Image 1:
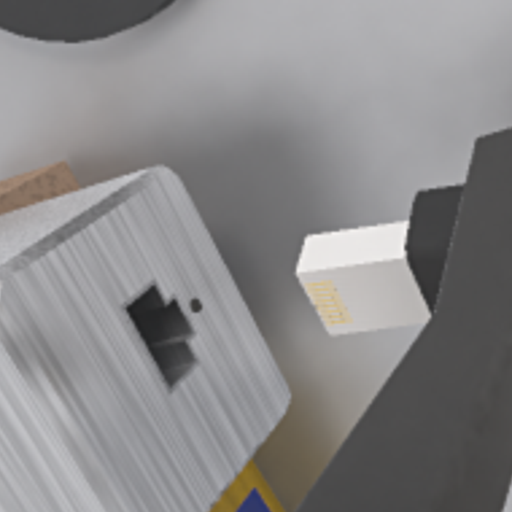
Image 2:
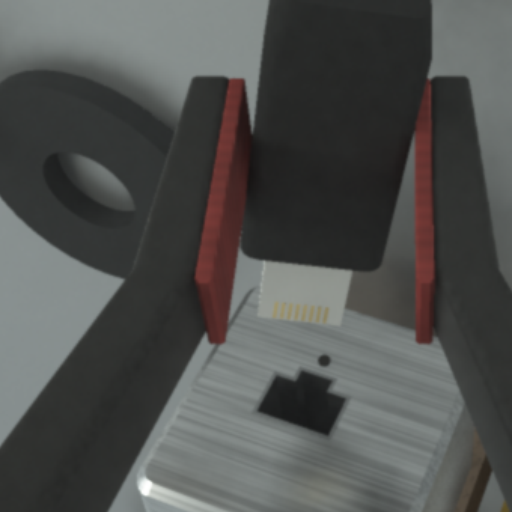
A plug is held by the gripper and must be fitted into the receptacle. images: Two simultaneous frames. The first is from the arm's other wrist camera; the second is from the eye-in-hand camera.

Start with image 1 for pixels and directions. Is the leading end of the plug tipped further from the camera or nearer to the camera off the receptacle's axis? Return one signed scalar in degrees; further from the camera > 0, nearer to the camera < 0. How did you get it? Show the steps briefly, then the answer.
Leading end at (317,286)
10 mm back along its center line: (392,275)
If it were straight, that would be at (386,267)
The difference has a component of 4.8 px further from the camera
At about 3.68 px/mm, that's 4.8 / 3.68 = 1.3 mm
Its back end leans asin(1.3 / 10) = 7° that way, so its leading end points nearer to the camera
Final answer: -7
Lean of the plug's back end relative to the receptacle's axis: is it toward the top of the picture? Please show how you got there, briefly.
Leading end at (317,286)
10 mm back along its center line: (392,275)
If it were straight, that would be at (386,267)
The difference has a component of 9.6 px toward the bottom of the picture
At about 7.97 px/mm, that's 9.6 / 7.97 = 1.2 mm
Its back end leans asin(1.2 / 10) = 7° that way, so its leading end points toward the top of the picture
Final answer: no
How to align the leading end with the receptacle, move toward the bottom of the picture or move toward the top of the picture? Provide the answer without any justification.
down
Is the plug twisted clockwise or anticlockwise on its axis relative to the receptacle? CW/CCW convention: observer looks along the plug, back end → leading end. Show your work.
Across its leading end, its midline runs from (299,254) to (333,317)
Matched to the receptacle, that would run from (304,245) to (329,326)
So it's rolled about 21° anticlockwise
Final answer: anticlockwise
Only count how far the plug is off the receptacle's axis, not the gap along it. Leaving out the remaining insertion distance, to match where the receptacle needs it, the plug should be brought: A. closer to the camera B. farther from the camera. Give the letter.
A
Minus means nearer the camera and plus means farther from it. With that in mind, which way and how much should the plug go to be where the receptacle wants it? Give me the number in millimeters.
-2.7 mm
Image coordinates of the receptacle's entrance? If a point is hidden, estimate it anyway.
(161,335)
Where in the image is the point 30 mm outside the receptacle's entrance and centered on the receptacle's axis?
(365,280)
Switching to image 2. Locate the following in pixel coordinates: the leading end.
(300,303)
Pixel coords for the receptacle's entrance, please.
(301,405)
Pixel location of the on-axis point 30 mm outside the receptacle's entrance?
(286,282)
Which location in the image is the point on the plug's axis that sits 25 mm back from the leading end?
(322,181)
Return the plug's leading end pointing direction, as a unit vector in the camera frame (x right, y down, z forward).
[-0.17, 0.73, 0.66]
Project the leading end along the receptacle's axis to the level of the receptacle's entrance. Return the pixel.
(310,390)
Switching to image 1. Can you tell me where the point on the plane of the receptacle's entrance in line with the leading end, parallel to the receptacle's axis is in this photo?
(173,325)
